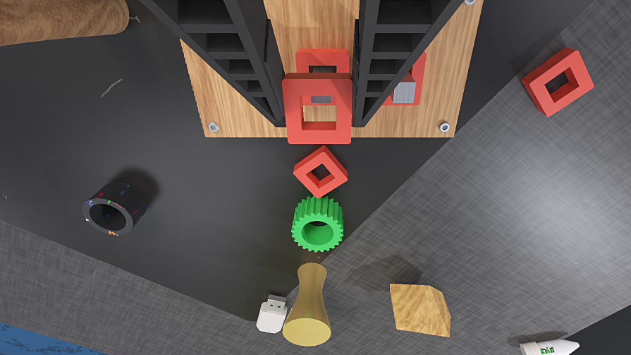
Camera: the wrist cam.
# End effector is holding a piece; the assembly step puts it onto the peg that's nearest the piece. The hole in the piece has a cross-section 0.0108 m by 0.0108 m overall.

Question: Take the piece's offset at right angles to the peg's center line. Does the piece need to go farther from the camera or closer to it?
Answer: Closer to the camera, by 1 mm.
